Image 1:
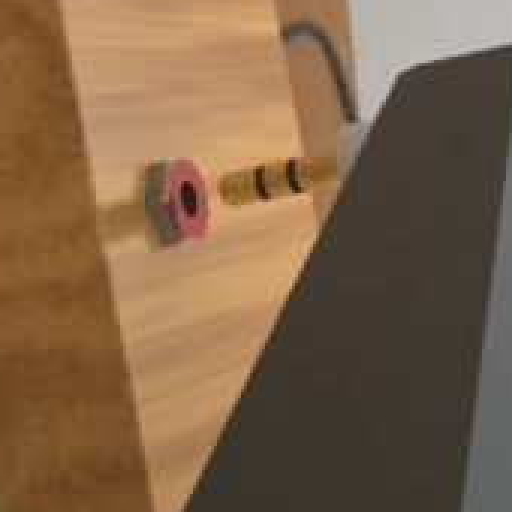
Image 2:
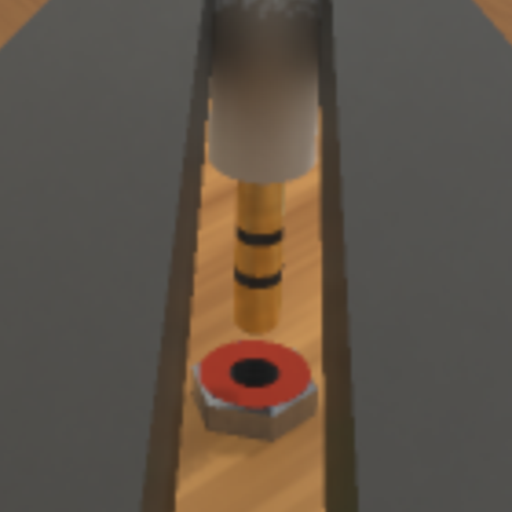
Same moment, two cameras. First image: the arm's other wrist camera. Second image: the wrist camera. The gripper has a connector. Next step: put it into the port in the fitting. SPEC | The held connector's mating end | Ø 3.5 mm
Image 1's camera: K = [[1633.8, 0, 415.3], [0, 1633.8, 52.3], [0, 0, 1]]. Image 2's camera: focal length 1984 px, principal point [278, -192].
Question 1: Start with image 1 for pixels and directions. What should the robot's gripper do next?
It's lined up and straight, so slide it straight in.
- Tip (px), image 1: [224, 190]
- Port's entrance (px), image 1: [188, 198]
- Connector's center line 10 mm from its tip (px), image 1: [314, 172]
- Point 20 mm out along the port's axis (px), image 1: [369, 161]
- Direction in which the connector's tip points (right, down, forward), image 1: [-0.93, 0.21, 0.31]
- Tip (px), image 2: [256, 325]
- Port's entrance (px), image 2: [254, 373]
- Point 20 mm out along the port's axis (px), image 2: [263, 133]
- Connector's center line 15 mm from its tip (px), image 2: [262, 144]
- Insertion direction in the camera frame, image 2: [-0.03, 0.95, 0.32]
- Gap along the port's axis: 4 mm
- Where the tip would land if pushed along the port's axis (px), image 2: [254, 372]
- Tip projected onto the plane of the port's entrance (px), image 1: [188, 198]
